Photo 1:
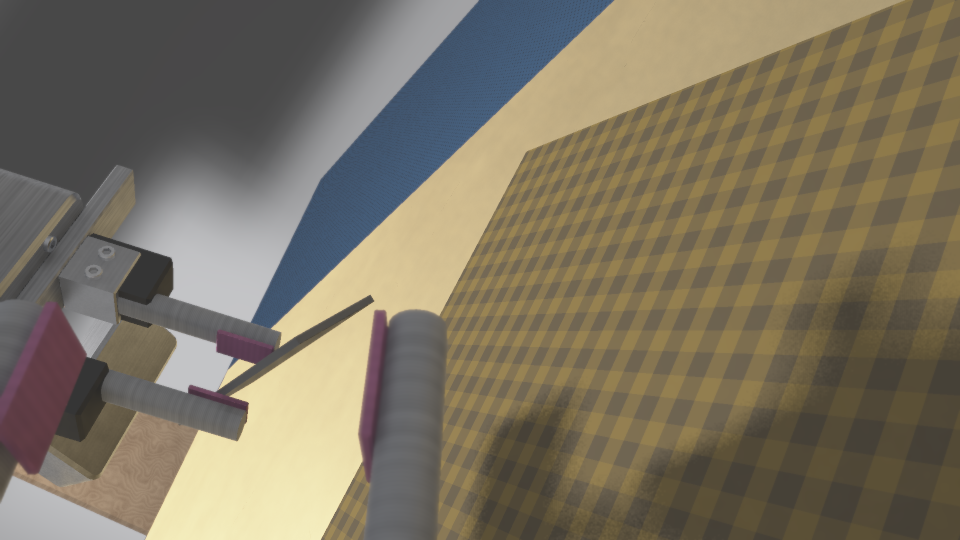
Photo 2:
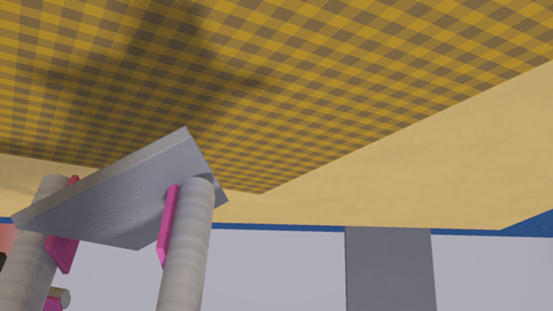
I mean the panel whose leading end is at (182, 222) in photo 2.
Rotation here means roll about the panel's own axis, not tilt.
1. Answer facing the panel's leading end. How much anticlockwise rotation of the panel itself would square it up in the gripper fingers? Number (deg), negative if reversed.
+31
